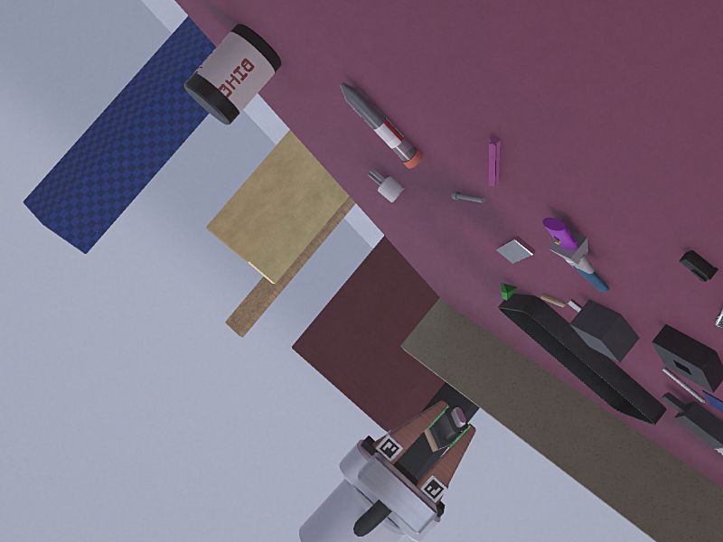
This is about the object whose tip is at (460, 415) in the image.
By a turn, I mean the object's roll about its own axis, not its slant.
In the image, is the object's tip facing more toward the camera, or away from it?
Toward

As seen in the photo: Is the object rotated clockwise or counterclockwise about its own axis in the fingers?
Clockwise

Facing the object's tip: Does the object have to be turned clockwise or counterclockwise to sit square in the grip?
Counterclockwise

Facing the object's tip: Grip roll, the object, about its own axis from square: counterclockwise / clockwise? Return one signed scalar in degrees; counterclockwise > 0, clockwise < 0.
-27
